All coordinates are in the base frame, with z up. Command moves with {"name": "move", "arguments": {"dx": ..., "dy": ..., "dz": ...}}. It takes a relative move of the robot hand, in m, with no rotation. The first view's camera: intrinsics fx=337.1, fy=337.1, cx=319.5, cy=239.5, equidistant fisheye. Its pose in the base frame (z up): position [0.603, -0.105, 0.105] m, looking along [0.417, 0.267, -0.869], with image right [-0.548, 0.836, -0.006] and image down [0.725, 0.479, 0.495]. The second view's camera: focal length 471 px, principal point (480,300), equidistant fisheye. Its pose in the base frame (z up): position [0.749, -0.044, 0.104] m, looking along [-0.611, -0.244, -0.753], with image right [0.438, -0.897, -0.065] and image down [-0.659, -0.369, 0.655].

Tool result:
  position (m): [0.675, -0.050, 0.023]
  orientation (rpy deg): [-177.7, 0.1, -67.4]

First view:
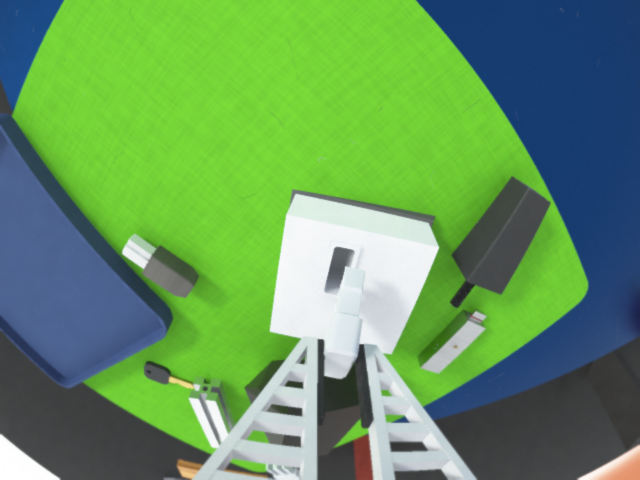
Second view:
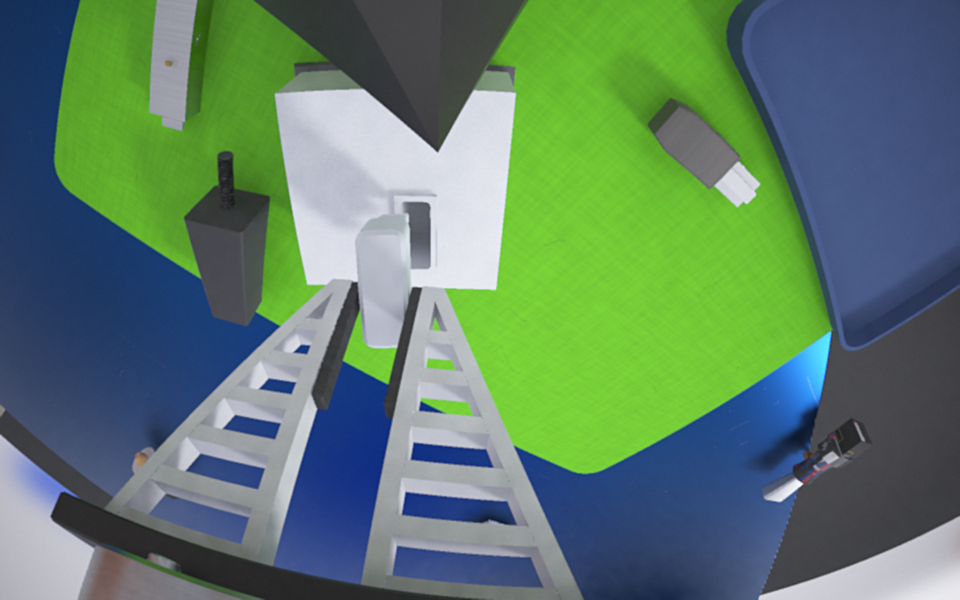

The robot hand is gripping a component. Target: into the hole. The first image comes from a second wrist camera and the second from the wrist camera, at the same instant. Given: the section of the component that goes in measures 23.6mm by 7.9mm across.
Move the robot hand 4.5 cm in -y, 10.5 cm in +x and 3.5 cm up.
{"name": "move", "arguments": {"dx": 0.105, "dy": -0.045, "dz": 0.035}}
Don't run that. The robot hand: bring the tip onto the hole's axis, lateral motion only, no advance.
{"name": "move", "arguments": {"dx": 0.002, "dy": -0.005, "dz": 0.000}}
